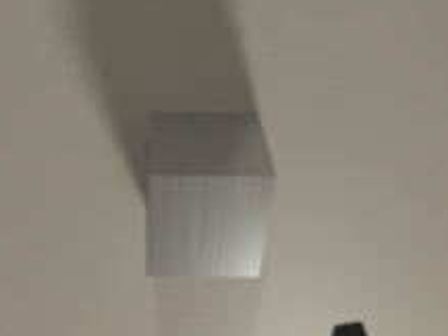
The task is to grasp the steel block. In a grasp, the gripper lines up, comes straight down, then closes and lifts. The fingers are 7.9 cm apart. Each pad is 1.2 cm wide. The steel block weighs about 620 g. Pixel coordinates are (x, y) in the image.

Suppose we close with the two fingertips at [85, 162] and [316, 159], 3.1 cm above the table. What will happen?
It's held firmly, and lifts cleanly.
